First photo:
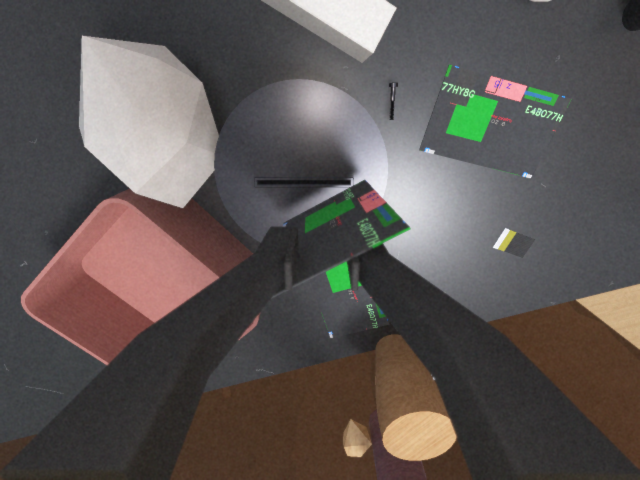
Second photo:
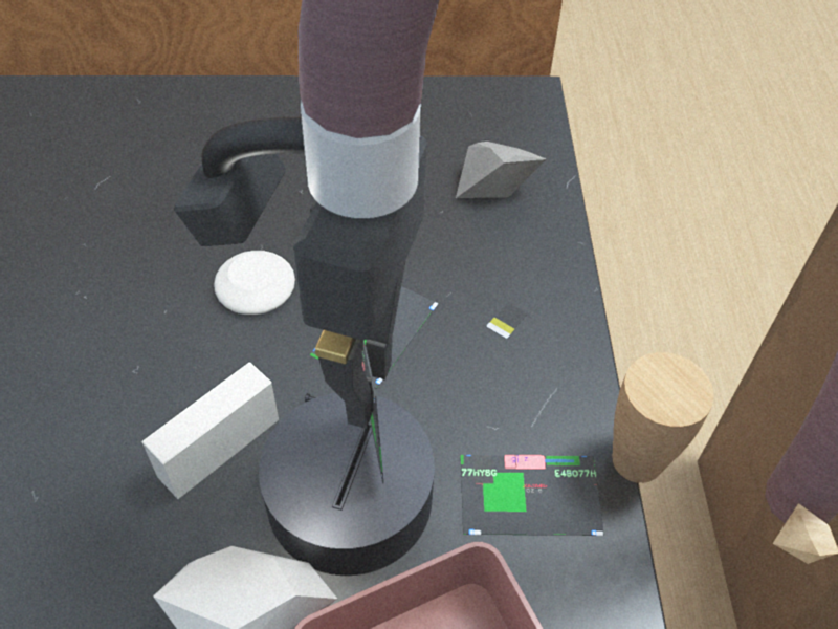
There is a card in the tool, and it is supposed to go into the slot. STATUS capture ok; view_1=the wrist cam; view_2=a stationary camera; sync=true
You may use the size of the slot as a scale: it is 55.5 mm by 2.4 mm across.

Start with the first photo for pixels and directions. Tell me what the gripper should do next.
Swing the card's back end 3 deg down in the image, pivoting on its tip. Twist it 28 deg clockwise, as seen from its back end. Shift the card 12 mm left and 9 mm up in the image. Then push it straight in.

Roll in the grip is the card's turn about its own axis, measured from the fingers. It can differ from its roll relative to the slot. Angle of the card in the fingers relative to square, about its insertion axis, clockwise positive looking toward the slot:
-28°

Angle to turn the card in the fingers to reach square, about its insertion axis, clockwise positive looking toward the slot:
+28°
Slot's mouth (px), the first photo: (303, 182)
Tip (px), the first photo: (323, 201)
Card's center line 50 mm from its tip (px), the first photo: (329, 230)
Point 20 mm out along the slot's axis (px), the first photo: (302, 191)
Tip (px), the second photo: (375, 444)
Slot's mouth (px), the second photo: (353, 463)
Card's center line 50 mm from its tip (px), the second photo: (370, 394)
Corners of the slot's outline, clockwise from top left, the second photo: (367, 424), (370, 425), (339, 505), (335, 504)
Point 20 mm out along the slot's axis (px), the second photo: (352, 446)
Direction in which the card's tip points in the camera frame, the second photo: [0.02, 0.65, 0.76]
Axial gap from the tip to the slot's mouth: 8 mm
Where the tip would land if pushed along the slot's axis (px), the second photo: (375, 450)
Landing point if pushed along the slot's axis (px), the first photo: (323, 198)

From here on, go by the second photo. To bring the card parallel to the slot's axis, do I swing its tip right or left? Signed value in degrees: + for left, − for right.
2

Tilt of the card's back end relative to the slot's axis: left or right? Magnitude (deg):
Left, 2 deg
